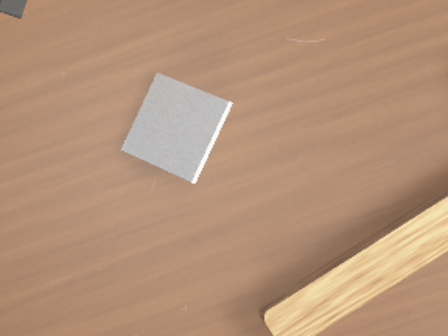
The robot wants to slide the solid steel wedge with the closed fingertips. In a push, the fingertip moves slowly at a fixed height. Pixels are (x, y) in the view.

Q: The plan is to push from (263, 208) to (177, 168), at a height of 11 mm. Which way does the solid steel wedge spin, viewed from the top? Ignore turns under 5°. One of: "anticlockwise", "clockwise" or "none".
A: clockwise
